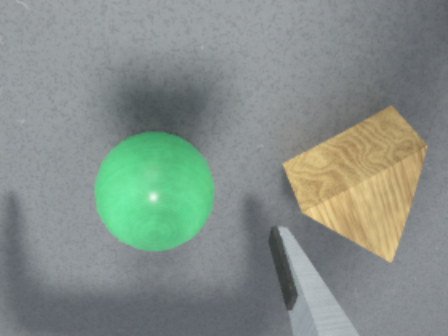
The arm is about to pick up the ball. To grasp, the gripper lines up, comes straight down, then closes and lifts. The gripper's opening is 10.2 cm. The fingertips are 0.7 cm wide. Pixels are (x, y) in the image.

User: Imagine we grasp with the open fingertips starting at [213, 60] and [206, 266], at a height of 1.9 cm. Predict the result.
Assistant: A finger catches its edge, and pushes it aside.
